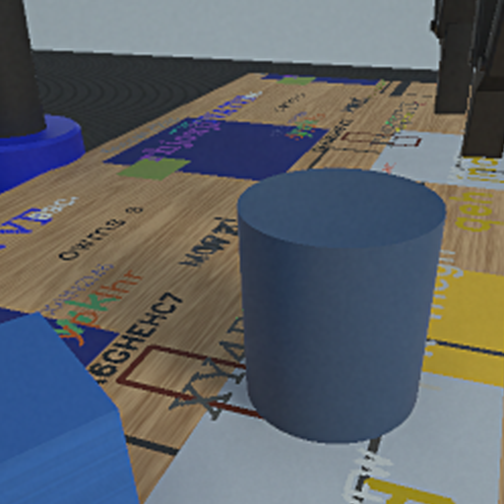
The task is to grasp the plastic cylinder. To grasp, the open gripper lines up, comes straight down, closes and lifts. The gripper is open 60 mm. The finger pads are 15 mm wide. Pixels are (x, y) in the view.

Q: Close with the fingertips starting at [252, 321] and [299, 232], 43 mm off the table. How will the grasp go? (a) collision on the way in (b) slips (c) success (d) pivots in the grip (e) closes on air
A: c
